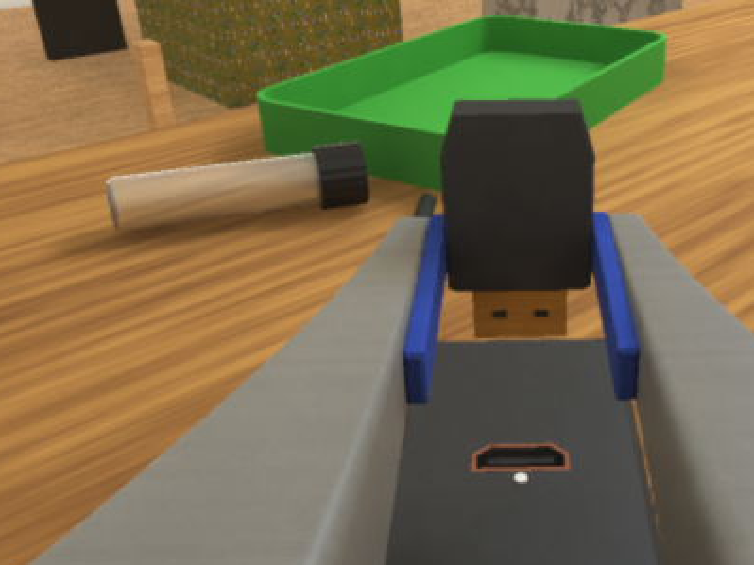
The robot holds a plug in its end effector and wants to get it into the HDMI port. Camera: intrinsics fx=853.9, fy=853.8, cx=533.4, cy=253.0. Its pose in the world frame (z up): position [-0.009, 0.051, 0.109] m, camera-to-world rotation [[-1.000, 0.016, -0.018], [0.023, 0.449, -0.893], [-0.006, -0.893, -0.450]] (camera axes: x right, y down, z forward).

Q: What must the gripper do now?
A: It's lined up and straight, so slide it straight in.
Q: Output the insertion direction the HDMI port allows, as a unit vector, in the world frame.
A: [0.00, 0.00, -1.00]
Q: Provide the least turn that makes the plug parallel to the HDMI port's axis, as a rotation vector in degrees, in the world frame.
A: [0, 0, 0]
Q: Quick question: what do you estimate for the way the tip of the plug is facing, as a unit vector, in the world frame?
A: [0.00, 0.00, -1.00]
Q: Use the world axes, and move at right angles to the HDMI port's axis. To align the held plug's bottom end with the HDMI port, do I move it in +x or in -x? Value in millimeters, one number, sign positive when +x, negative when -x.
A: 0.3
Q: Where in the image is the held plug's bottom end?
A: (520, 330)
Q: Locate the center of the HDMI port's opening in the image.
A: (520, 457)
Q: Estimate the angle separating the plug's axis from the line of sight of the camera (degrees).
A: 58
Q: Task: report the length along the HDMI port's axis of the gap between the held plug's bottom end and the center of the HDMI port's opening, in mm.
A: 24.8
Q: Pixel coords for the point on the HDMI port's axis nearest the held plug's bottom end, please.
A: (518, 330)
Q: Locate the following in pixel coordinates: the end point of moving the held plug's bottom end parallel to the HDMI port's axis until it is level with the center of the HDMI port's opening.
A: (522, 456)
